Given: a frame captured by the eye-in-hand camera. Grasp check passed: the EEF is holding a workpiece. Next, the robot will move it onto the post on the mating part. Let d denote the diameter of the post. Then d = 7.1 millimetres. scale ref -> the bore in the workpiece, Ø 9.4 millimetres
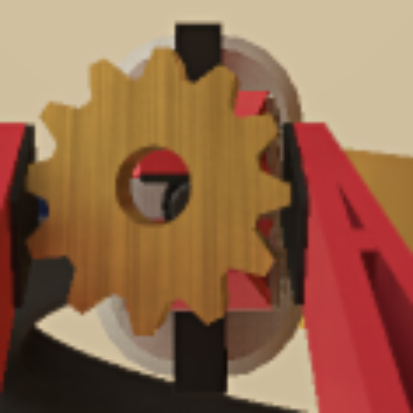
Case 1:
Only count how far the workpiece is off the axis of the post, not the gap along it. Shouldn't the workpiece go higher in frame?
No

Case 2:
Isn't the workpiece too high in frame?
Yes

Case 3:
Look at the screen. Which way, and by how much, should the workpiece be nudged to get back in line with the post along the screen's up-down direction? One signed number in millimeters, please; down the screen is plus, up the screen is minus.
+3.0 mm

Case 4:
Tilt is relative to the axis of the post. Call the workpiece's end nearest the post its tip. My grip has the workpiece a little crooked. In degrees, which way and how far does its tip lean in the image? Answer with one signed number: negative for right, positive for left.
-4°

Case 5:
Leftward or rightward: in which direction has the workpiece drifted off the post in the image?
Leftward

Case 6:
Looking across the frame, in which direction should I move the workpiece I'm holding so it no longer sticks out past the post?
To the right.

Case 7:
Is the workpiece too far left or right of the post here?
left
